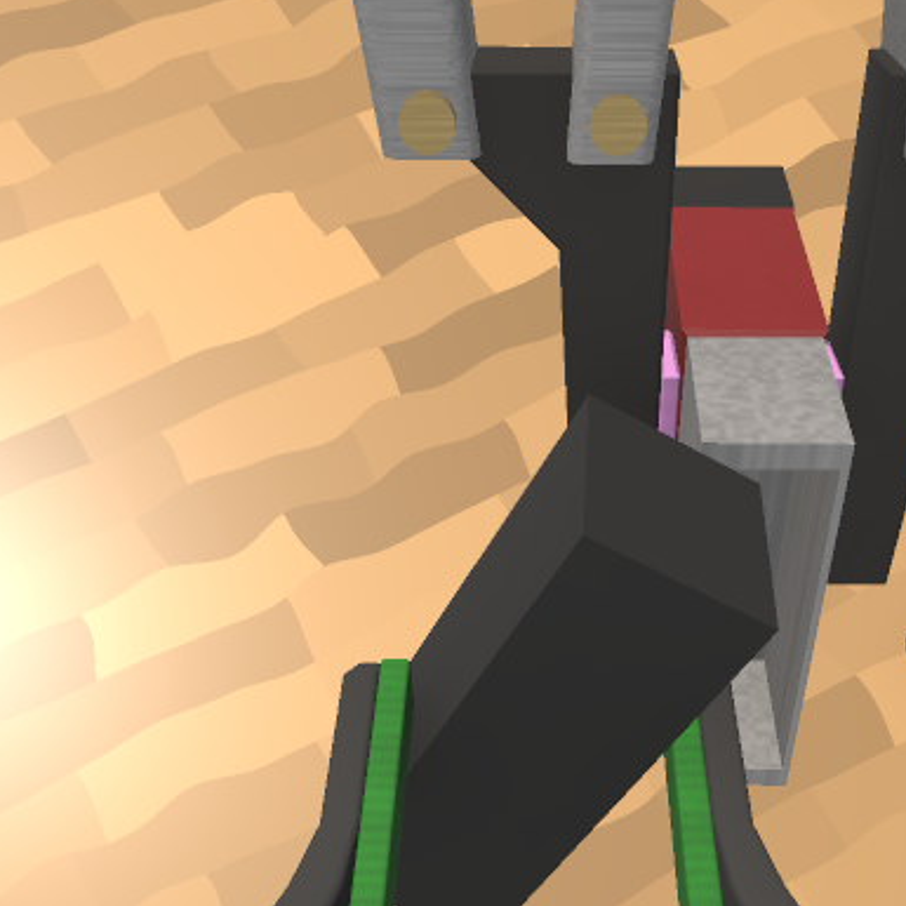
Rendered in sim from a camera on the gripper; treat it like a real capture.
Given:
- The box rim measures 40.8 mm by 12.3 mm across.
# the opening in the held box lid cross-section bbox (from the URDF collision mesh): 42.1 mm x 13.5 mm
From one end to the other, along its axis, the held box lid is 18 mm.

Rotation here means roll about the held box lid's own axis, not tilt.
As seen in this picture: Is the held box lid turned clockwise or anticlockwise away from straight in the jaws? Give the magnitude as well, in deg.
clockwise, 29°
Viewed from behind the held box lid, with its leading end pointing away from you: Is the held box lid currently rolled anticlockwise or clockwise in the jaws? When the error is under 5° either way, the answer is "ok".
clockwise
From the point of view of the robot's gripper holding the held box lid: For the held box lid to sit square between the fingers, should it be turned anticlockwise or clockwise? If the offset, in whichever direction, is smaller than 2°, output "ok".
anticlockwise
